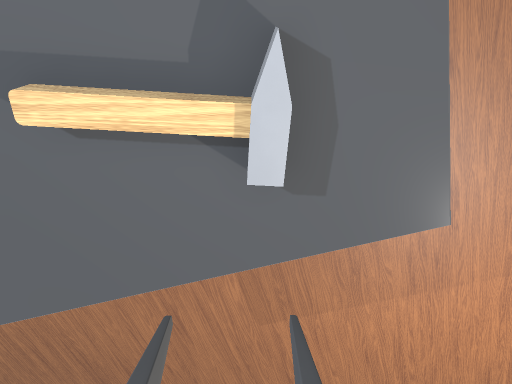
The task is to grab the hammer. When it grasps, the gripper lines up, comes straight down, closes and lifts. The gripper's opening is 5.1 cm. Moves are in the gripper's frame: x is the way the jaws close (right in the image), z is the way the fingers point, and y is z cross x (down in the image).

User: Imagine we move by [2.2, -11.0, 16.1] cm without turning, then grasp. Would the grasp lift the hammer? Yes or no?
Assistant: No

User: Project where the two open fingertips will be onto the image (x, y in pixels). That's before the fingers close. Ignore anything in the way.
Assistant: [233, 24] and [306, 24]
